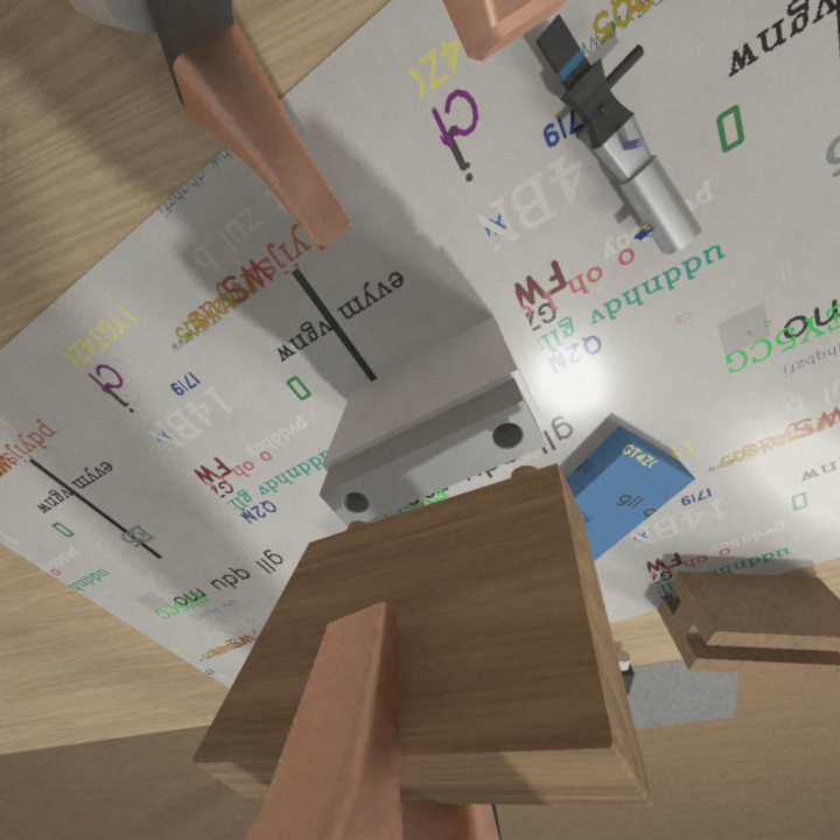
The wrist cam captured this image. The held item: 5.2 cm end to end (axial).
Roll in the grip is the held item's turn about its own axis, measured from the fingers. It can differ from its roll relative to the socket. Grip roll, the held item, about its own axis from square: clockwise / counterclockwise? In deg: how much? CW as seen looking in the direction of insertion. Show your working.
Across its leading end, its midline runs from [351, 531] to [540, 471]
Square in the fingers, that would run from [350, 530] to [541, 473]
So it's rolled about 1° counterclockwise
So: 1 deg counterclockwise
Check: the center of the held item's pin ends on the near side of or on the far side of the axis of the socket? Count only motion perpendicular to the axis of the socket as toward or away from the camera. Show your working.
Leading end at [436, 504], socket at [426, 471]
Gap along the axis ≈ 10.1 mm
Pushed straight in, it lands at [436, 477]
Its miss has a component of 5.9 px to the far side
Scale that way ≈ 3.04 px/mm
Offset = 5.9 / 3.04 = 1.9 mm
So: Far side
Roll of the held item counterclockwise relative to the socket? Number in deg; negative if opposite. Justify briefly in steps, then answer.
Across its leading end, its midline runs from [351, 531] to [540, 471]
Matched to the socket, that would run from [351, 531] to [540, 471]
So it's rolled about 0°
So: 0
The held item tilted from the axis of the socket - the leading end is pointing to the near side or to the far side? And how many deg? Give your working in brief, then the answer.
If it were straight, the held item would be seen about 43° from end-on
It's seen about 43° from end-on
Its back end leans 43 - 43 = 0°
So: 0 deg
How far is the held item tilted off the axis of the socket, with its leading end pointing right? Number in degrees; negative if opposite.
8
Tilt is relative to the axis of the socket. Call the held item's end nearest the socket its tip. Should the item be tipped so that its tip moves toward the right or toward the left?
Its tip should move toward the left.
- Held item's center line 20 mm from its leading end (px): [421, 574]
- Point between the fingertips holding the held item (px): [396, 642]
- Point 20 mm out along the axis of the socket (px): [424, 529]
